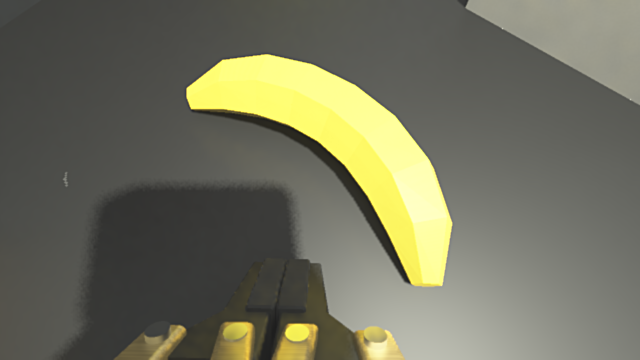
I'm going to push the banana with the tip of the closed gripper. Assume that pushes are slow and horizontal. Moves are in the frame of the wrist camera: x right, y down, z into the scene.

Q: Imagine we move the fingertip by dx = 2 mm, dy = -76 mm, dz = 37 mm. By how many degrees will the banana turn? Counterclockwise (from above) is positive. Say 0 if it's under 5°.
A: -14
